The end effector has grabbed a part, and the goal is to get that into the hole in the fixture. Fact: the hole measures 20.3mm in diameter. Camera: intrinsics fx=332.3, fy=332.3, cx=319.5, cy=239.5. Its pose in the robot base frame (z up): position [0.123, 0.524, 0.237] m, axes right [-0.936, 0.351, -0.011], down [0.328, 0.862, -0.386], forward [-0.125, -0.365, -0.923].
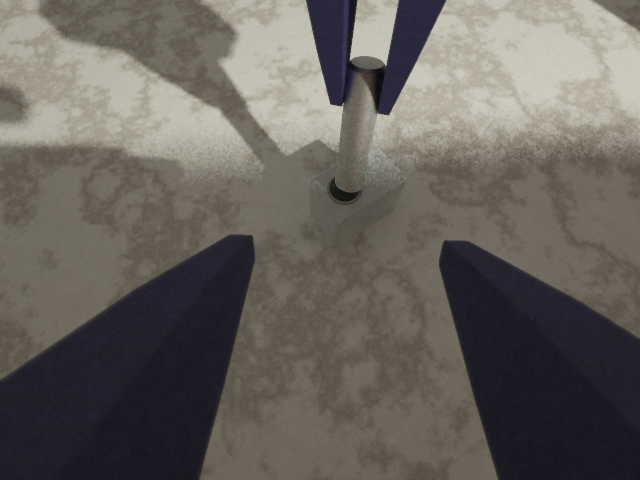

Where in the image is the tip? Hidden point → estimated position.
(349, 184)
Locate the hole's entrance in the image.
(344, 188)
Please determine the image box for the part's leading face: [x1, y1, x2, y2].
[337, 177, 361, 192]
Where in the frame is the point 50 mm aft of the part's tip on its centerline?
(360, 111)
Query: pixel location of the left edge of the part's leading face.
(337, 183)
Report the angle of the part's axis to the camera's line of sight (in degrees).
51°
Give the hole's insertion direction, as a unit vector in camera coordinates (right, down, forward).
[0.01, 0.39, 0.92]
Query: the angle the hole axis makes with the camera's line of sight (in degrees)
32°
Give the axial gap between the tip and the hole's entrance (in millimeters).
7.4 mm
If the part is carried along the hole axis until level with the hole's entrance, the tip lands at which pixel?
(348, 190)
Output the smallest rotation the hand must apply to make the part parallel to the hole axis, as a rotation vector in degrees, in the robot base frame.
[-16, 10, 0]
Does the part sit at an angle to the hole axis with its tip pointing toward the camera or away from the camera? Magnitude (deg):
toward, 19°
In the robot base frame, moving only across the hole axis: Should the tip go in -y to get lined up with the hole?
yes
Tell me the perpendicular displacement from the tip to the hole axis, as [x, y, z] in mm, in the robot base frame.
[1.7, -2.6, 0.0]
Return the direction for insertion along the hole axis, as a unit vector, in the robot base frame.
[0.00, 0.00, -1.00]
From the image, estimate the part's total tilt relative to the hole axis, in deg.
19°
